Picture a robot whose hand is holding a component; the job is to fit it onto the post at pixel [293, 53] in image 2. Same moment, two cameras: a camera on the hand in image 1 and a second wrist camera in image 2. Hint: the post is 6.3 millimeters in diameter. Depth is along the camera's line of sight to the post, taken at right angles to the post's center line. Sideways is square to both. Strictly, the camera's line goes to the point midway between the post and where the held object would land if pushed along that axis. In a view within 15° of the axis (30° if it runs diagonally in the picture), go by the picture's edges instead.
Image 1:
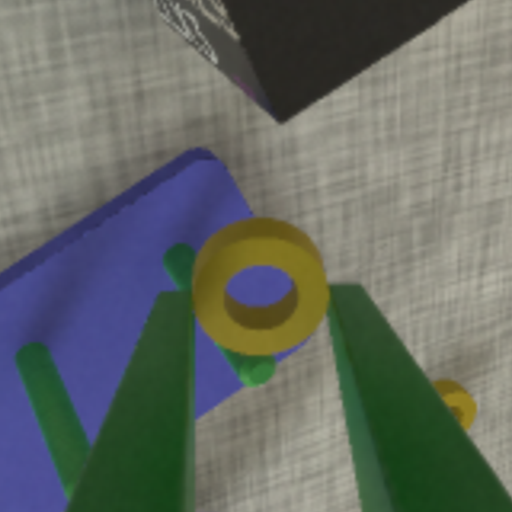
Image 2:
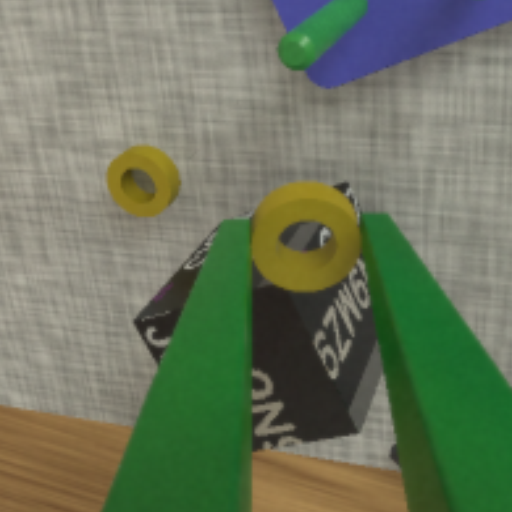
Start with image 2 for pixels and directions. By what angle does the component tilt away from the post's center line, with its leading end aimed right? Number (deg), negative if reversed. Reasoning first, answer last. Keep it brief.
Leading end at (304, 227)
10 mm back along its center line: (308, 261)
If it were straight, that would be at (284, 257)
The difference has a component of 23.0 px right
At about 6.51 px/mm, that's 23.0 / 6.51 = 3.5 mm
Its rear end leans asin(3.5 / 10) = 20° that way, so its leading end points left
So: -20
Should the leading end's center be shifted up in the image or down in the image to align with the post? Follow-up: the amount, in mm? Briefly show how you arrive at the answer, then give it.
Leading end at (304, 227), post at (293, 53)
Gap along the axis ≈ 10.4 mm
Pushed straight on, it lands at (323, 199)
Its miss has a component of 142.6 px down in the image
Scale that way ≈ 5.7 px/mm
Offset = 142.6 / 5.7 = 25.0 mm
So: up, 25.0 mm
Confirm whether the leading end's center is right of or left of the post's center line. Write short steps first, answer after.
Leading end at (304, 227), post at (293, 53)
Gap along the axis ≈ 10.4 mm
Pushed straight on, it lands at (323, 199)
Its miss has a component of 28.3 px right
Scale that way ≈ 5.87 px/mm
Offset = 28.3 / 5.87 = 4.8 mm
So: right
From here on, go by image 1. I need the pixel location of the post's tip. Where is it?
(261, 374)
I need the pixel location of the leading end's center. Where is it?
(258, 275)
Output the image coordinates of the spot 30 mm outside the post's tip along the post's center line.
(356, 507)
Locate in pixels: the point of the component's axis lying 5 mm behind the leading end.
(260, 294)
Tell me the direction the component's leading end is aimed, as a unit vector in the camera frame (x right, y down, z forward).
[-0.08, -0.47, 0.88]
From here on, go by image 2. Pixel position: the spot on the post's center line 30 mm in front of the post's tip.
(218, 116)
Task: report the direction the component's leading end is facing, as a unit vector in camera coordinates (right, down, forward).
[-0.08, -0.47, 0.88]
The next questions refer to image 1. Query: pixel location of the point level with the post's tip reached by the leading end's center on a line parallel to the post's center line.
(228, 237)
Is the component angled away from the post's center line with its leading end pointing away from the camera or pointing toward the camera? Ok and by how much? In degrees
away, 13°
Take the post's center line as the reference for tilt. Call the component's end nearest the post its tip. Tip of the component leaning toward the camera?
No
